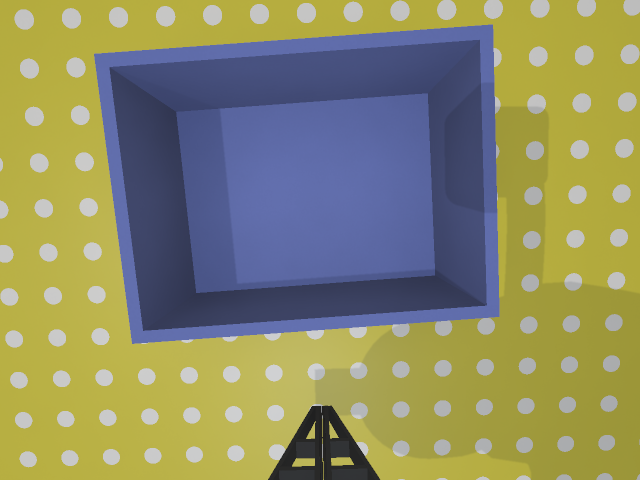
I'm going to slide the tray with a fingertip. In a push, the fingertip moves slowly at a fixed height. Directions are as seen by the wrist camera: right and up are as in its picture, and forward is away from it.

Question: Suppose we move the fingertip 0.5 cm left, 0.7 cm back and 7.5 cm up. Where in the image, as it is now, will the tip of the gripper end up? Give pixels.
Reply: (310, 249)

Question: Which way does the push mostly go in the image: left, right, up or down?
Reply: up

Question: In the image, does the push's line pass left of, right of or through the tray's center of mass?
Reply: Through it

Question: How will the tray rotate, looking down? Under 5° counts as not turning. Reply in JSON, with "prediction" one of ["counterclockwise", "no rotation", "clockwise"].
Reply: {"prediction": "no rotation"}
